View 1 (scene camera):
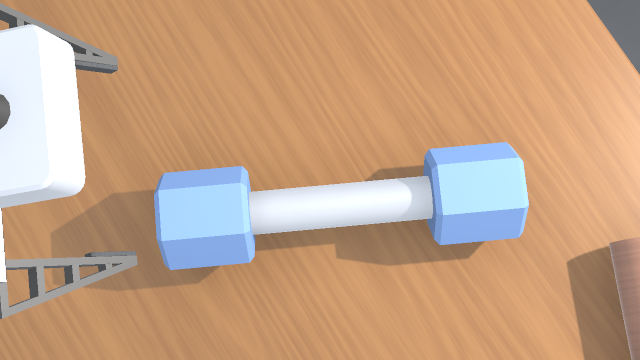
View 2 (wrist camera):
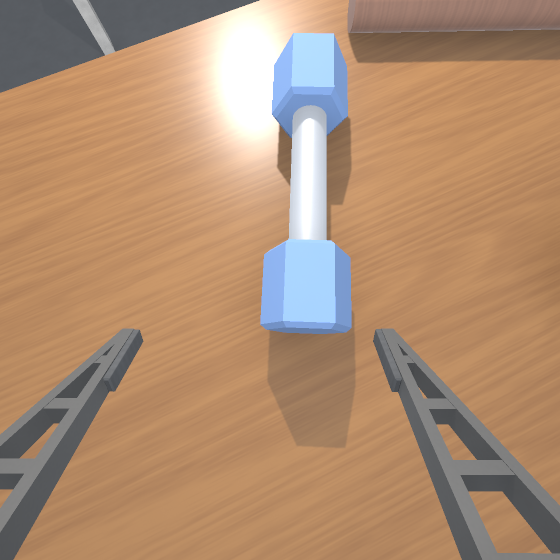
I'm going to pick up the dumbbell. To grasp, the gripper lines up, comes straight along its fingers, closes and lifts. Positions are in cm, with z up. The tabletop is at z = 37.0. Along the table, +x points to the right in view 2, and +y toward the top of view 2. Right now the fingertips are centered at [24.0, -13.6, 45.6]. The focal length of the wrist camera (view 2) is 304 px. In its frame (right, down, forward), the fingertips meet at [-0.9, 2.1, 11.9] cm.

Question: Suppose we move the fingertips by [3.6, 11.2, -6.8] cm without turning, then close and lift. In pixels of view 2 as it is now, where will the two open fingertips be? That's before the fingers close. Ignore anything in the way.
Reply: [255, 178] and [385, 177]

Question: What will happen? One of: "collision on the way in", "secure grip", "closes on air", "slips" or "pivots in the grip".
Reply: secure grip
